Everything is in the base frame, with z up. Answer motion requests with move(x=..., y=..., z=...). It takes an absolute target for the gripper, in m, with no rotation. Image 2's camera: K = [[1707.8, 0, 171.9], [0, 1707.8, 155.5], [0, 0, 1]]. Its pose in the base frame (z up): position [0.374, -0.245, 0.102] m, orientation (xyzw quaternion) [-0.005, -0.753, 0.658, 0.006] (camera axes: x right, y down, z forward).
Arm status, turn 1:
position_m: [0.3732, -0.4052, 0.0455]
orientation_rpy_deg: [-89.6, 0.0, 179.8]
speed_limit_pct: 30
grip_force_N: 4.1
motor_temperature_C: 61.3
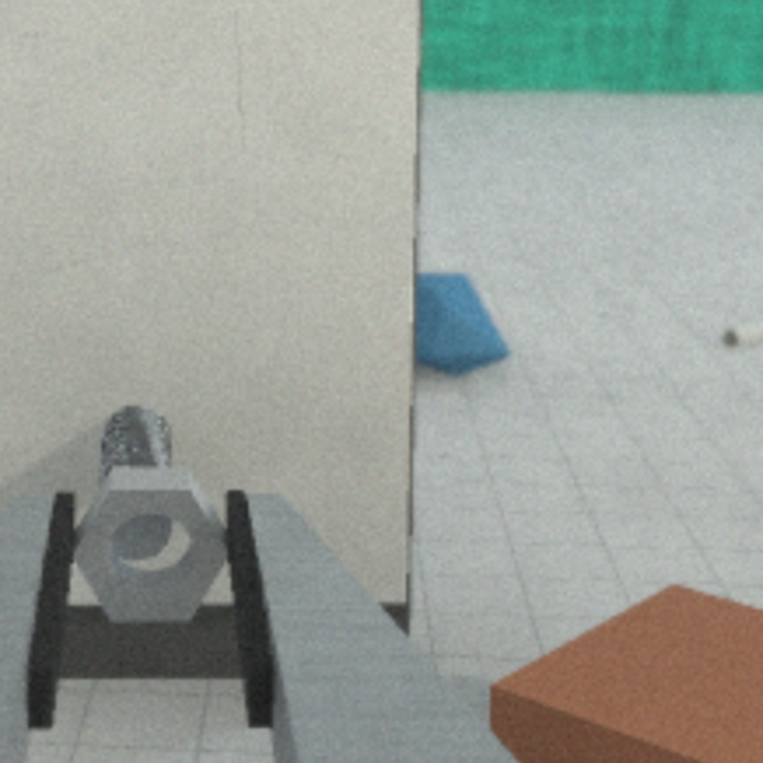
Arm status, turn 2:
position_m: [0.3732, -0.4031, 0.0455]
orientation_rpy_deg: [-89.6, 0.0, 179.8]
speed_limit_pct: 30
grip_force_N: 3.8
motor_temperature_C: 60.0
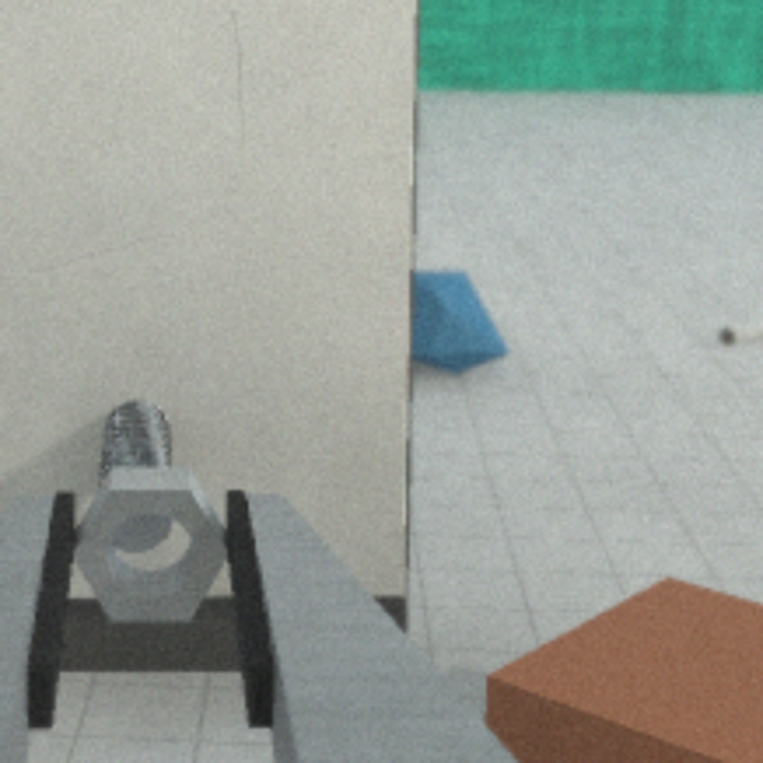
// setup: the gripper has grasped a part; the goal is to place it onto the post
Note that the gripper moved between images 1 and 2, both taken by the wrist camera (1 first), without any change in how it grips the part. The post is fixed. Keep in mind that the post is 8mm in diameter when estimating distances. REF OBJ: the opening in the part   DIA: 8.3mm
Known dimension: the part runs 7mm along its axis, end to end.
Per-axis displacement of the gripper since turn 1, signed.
[0.0000, 0.0021, 0.0000]
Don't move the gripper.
move(x=0.3732, y=-0.4031, z=0.0455)
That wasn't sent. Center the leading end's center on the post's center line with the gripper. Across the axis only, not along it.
move(x=0.3747, y=-0.4031, z=0.0444)
